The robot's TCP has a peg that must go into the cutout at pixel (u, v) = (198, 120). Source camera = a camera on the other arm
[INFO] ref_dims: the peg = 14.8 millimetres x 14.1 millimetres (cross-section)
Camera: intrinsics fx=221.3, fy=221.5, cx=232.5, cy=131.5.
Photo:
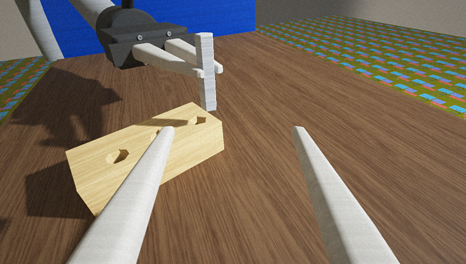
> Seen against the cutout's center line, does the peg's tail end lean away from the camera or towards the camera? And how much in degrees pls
Away, 2°
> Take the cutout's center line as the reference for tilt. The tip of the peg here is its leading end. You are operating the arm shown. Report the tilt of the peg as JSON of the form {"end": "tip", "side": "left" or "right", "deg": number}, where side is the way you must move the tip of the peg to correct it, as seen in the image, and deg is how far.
{"end": "tip", "side": "right", "deg": 3}
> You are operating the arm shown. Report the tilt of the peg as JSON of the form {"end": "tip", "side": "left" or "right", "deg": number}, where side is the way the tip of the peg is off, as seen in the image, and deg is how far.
{"end": "tip", "side": "left", "deg": 3}
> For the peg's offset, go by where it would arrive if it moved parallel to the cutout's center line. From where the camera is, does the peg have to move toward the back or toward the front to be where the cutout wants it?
back
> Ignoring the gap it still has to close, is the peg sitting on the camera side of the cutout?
Yes
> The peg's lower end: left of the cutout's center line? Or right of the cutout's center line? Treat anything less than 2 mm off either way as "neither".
Right
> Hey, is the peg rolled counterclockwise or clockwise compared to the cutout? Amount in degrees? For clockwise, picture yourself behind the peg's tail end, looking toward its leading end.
Can't tell exactly from this view: probably between 22° clockwise and 8° counterclockwise. I'd look again from closer, or from another side.
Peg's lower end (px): [209, 108]
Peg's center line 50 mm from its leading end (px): [205, 53]
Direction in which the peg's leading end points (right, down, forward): [0.01, 0.83, 0.56]
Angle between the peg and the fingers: 90°
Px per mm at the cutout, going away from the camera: 0.5
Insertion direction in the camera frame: [0.05, 0.81, 0.59]
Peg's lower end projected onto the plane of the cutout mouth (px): [211, 124]
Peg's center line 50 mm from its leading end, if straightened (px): [202, 54]
